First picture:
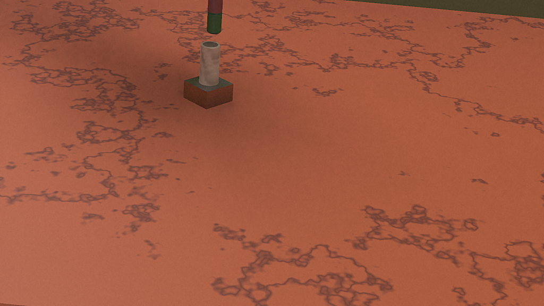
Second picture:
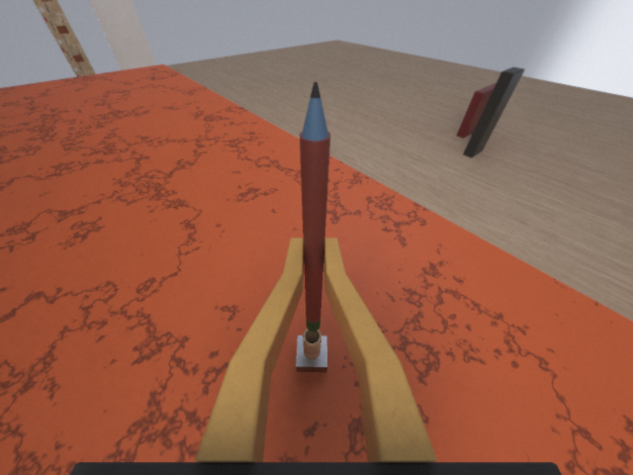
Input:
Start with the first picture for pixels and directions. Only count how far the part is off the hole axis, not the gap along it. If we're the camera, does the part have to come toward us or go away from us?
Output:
away from us
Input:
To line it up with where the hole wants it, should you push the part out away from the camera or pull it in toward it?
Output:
Push out
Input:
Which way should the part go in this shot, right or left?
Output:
It should go left.
